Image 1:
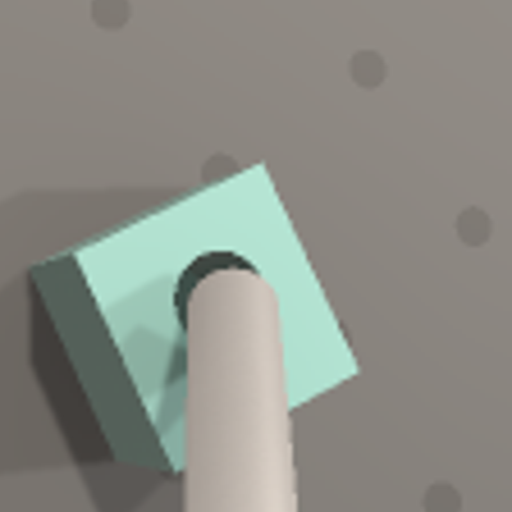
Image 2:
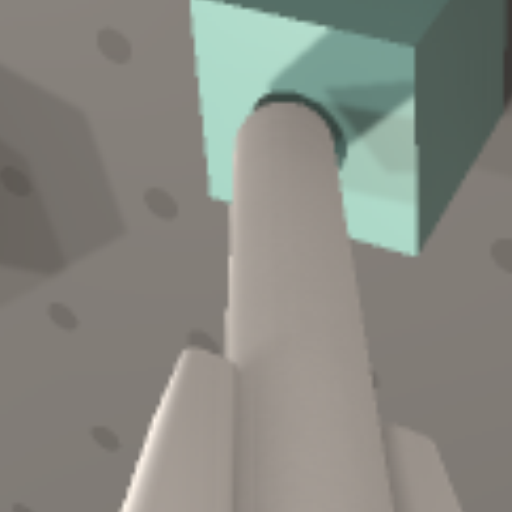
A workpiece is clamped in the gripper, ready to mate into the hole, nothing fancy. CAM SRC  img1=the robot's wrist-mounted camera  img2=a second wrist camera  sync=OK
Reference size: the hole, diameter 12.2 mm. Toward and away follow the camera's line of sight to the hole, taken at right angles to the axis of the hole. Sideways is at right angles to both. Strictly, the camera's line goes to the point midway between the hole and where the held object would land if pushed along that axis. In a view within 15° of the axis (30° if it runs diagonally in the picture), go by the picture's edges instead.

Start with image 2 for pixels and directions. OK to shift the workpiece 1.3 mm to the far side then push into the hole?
Not yet. Tilt the workpiece's tail end 11.8° left and 32.9° to the far side, pivoting on its tip. Then make that move, and push it straight in.
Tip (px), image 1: (233, 309)
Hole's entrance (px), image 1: (221, 300)
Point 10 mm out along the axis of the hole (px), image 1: (246, 296)
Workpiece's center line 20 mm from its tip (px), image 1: (236, 397)
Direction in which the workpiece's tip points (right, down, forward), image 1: [0.00, -0.32, 0.95]
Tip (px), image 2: (283, 150)
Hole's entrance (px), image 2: (298, 135)
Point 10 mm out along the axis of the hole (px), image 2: (258, 188)
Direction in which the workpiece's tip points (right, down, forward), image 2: [0.00, -0.21, 0.98]
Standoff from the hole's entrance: 4.3 mm
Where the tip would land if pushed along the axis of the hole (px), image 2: (301, 127)
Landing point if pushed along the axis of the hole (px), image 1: (222, 310)
